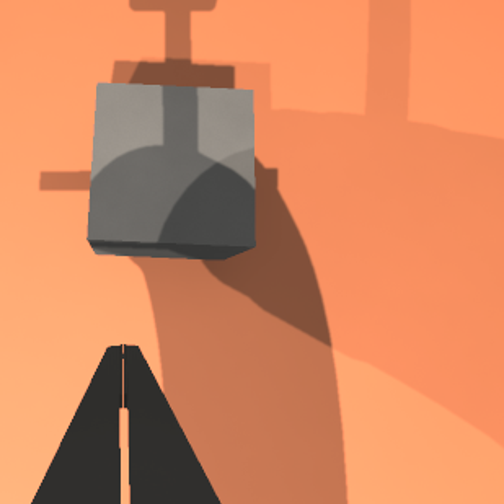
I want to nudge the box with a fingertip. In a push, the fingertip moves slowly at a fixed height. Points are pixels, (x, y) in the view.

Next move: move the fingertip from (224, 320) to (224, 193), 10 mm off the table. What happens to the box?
It slides, and turns counterclockwise by about 30° (seen from above).
